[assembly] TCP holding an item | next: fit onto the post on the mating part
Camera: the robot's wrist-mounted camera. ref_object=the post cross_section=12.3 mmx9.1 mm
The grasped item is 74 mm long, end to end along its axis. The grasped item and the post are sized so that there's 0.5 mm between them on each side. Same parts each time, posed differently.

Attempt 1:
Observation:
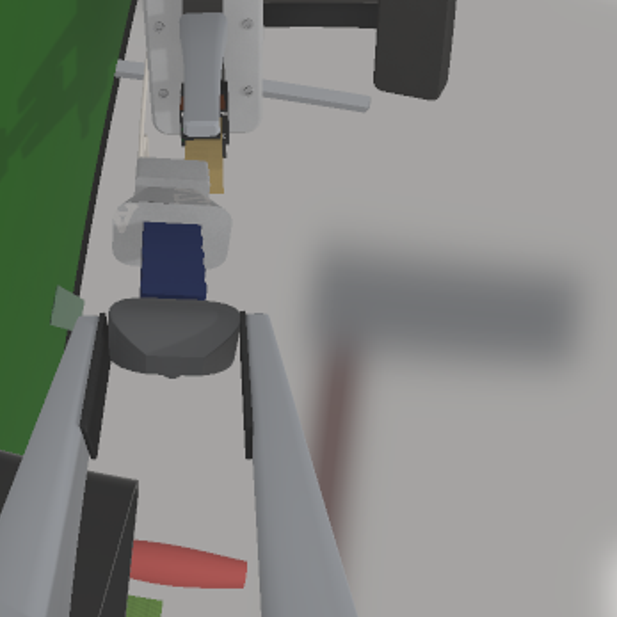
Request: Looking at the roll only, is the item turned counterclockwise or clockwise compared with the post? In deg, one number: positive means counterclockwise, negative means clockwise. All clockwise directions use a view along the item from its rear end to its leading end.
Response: -8
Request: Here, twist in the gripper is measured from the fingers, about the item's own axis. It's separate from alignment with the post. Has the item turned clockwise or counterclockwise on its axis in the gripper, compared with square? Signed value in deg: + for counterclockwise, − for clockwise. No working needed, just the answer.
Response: -8
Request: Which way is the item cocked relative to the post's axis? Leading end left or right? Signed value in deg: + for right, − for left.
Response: -3
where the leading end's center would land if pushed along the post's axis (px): [171, 178]

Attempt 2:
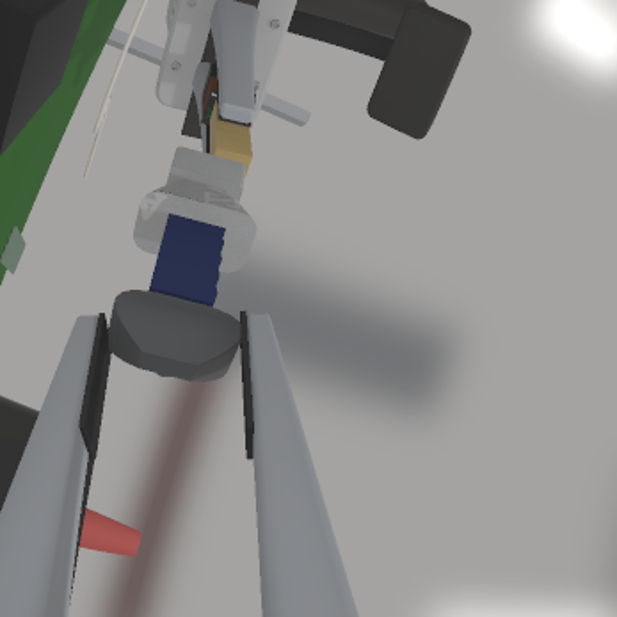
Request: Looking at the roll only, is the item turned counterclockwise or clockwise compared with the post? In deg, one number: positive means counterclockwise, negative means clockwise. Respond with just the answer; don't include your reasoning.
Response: 0
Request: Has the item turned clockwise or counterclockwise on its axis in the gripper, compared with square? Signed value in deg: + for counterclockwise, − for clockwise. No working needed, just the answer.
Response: -16
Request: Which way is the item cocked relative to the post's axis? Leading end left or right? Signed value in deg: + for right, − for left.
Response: 5
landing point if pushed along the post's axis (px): [205, 153]

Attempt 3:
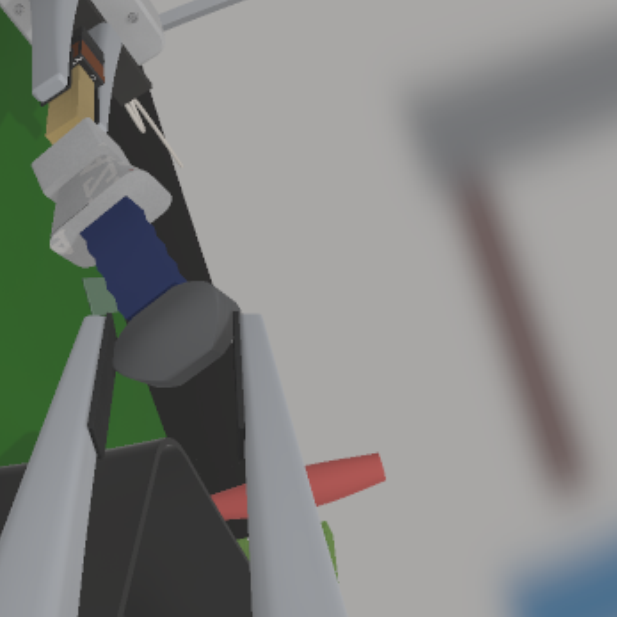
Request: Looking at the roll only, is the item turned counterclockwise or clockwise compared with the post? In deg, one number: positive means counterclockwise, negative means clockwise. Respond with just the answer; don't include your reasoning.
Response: 1
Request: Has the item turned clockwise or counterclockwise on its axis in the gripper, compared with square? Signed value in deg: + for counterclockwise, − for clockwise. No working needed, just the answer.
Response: 25
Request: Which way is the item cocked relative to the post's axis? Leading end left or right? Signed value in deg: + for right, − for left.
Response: -20
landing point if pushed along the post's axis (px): [76, 131]

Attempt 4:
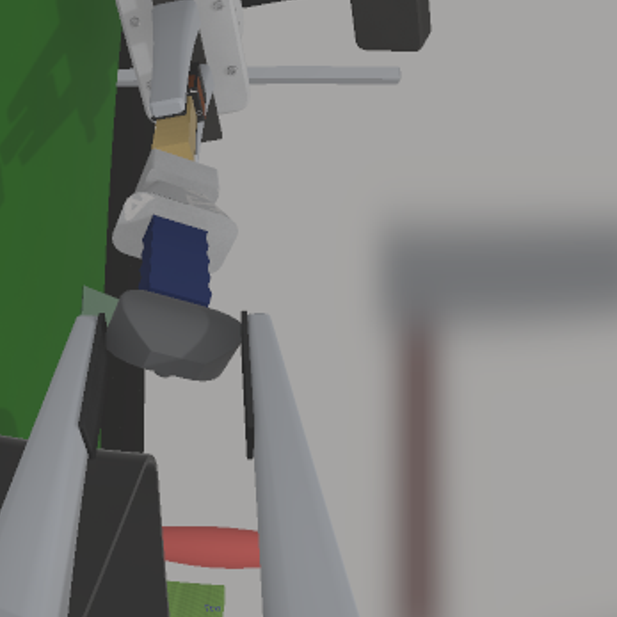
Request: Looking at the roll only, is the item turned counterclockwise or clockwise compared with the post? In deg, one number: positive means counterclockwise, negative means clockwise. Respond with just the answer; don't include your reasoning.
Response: -34
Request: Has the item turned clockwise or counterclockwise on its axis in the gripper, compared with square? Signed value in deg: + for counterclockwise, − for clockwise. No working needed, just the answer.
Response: -24
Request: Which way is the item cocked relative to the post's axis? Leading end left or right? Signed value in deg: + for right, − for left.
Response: -2
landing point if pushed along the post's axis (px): [177, 159]
